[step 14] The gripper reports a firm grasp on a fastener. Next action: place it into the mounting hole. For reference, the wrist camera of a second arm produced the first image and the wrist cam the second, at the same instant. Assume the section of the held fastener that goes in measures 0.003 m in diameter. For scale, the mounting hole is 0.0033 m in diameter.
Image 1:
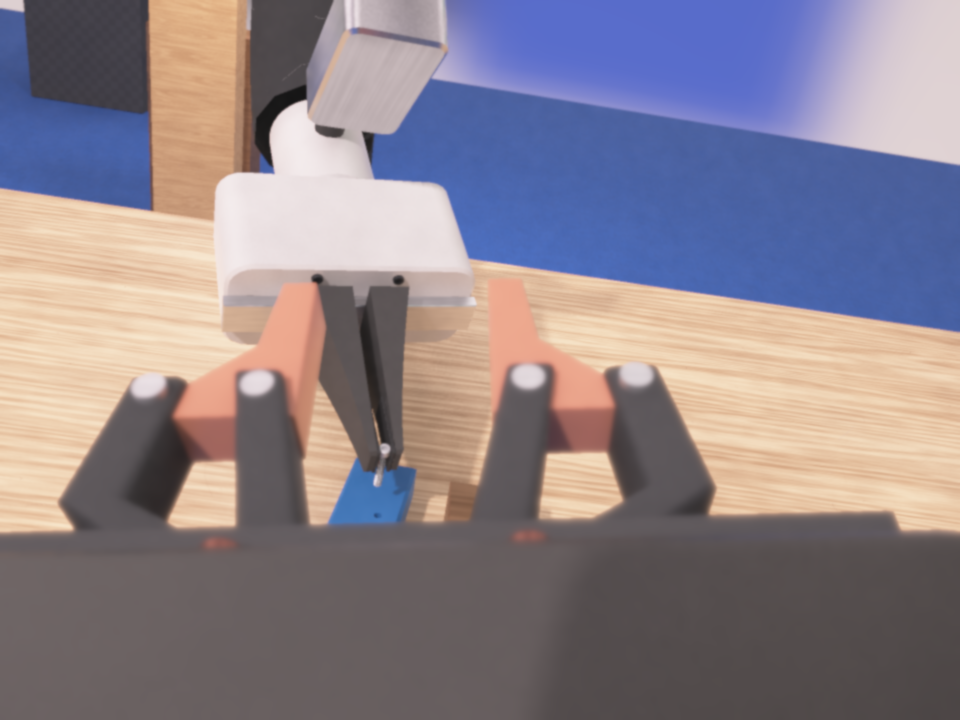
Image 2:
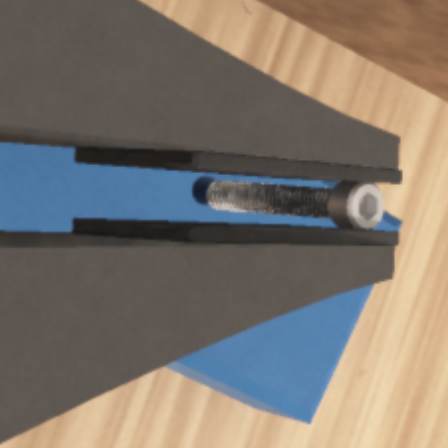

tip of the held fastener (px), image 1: (377, 483)
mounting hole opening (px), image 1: (377, 515)
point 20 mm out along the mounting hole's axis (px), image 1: (383, 473)
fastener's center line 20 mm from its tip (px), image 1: (384, 449)
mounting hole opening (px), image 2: (206, 190)
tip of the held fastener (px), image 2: (218, 194)
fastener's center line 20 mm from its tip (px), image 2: (361, 205)
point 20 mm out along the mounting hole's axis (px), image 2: (296, 194)
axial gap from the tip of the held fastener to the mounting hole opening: 12.0 mm
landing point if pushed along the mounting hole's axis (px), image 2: (167, 192)
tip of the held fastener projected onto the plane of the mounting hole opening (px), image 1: (374, 508)
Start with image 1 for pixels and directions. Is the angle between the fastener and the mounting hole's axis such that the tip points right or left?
left
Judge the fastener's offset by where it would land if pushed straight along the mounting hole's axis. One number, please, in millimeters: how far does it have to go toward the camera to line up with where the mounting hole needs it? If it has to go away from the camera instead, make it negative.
+4.0 mm
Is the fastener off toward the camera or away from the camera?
away from the camera
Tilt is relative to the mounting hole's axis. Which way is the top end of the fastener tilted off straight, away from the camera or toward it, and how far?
Toward the camera, 14 degrees
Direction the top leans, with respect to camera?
Toward the camera.
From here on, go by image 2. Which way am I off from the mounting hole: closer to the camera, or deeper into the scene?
Closer to the camera.
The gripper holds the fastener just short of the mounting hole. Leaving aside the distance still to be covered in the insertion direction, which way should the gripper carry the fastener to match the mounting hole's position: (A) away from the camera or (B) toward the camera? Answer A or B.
A
